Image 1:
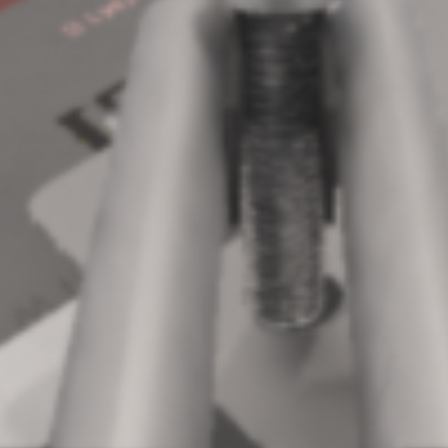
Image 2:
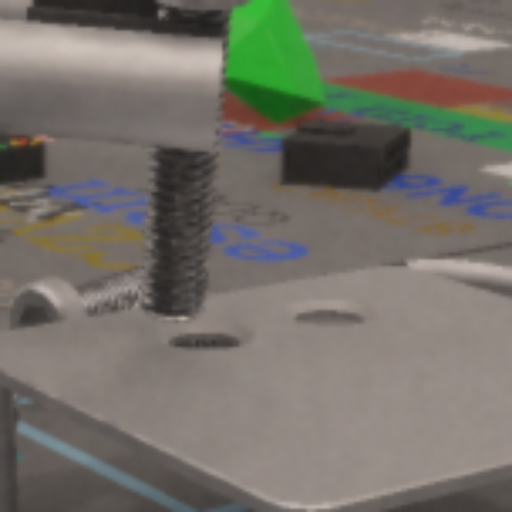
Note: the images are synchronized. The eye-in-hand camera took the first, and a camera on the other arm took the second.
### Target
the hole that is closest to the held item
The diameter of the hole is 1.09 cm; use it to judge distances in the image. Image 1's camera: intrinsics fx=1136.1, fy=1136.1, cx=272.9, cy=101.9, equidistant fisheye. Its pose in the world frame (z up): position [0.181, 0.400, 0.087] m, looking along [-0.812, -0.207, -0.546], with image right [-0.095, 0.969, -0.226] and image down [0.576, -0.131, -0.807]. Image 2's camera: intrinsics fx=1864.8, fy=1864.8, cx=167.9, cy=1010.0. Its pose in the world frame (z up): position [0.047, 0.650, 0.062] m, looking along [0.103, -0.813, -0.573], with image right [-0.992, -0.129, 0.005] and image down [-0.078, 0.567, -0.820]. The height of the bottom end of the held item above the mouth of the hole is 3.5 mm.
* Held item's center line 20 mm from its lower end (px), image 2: (182, 169)
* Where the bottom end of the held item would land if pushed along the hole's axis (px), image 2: (171, 331)
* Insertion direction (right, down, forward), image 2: [0.00, 0.82, 0.57]
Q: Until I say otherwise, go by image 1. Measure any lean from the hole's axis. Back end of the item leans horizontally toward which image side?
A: Right
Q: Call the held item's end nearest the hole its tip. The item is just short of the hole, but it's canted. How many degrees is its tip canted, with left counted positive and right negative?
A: +13°
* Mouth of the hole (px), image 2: (205, 335)
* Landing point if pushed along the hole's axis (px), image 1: (290, 323)
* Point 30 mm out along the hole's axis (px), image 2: (208, 110)
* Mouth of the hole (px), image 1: (301, 294)
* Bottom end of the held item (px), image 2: (171, 307)
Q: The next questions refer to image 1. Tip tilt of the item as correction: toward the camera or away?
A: As correction, the tip should be tilted 2° away from the camera.
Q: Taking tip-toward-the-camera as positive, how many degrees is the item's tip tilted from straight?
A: 2 degrees
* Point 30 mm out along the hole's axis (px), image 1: (245, 107)
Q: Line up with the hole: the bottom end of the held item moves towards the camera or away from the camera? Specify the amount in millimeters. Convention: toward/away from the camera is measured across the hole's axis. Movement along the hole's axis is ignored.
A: 4.6 mm away
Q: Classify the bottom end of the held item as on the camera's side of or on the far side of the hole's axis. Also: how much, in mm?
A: 4.6 mm to the camera's side
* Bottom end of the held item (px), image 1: (284, 304)
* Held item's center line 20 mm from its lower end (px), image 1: (282, 169)
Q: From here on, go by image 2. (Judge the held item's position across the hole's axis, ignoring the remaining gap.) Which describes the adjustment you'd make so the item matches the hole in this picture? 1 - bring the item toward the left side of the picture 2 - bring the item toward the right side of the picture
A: 2
